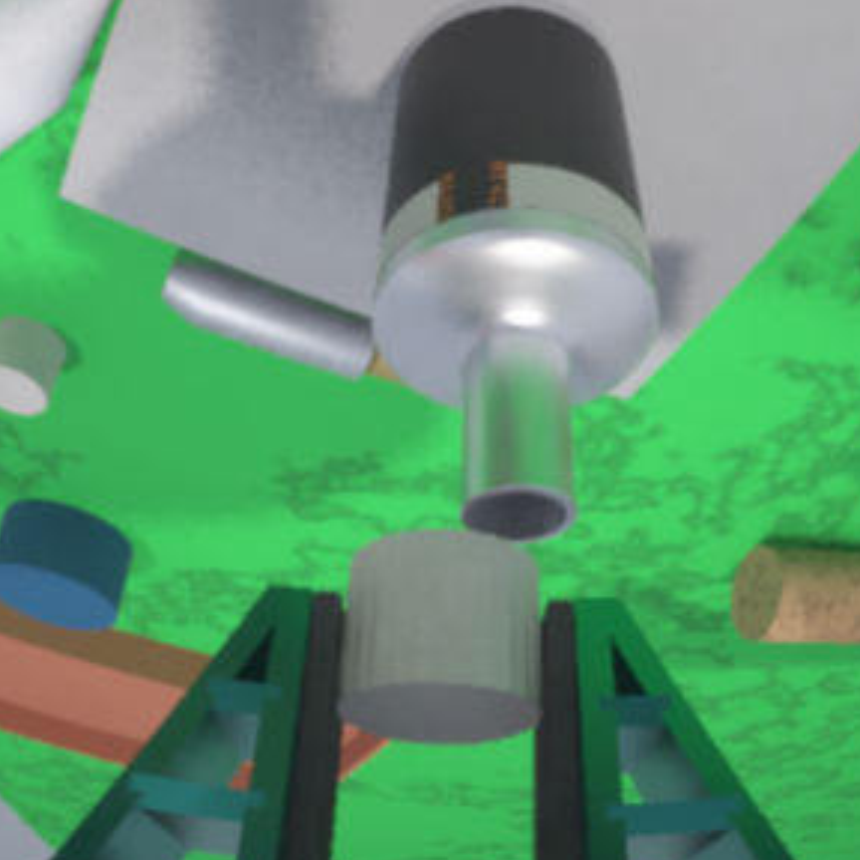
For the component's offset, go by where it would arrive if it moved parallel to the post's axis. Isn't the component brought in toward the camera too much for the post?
No

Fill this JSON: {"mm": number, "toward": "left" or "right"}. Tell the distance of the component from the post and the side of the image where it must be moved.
{"mm": 6.6, "toward": "right"}

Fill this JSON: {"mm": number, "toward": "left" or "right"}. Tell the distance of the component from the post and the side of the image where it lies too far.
{"mm": 6.6, "toward": "left"}
